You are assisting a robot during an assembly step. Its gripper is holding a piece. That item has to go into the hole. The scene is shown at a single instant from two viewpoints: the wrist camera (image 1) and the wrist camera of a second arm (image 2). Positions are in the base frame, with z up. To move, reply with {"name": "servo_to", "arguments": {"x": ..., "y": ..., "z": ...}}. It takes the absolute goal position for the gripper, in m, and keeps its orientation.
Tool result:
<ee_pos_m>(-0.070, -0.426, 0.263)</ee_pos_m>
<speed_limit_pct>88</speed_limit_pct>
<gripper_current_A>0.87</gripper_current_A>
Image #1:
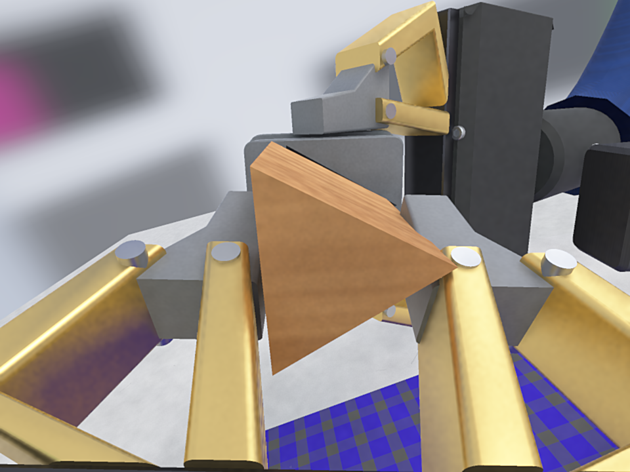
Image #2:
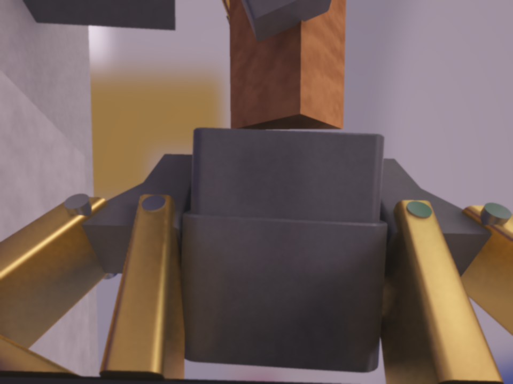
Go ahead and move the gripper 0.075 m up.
{"name": "servo_to", "arguments": {"x": -0.070, "y": -0.426, "z": 0.338}}
